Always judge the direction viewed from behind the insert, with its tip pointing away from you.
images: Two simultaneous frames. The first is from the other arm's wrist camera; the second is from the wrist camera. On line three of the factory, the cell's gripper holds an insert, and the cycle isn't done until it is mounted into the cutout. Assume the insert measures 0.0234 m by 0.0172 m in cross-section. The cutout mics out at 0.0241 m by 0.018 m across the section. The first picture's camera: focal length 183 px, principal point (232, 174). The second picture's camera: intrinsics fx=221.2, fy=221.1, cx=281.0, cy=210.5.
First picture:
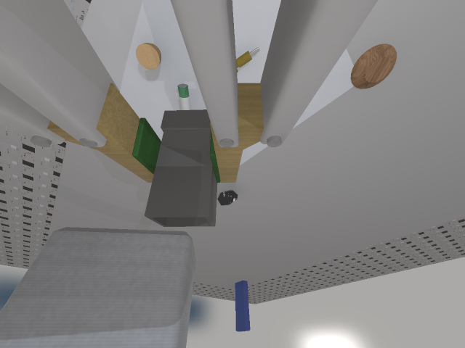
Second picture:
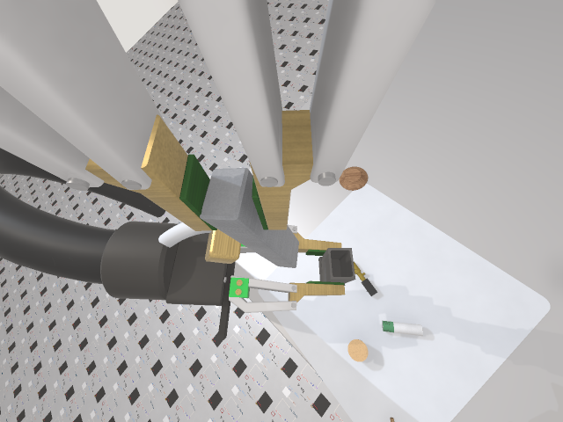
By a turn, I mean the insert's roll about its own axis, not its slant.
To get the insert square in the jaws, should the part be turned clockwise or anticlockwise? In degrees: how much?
8.3° anticlockwise

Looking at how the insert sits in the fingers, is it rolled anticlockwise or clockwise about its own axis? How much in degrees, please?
8.3° clockwise
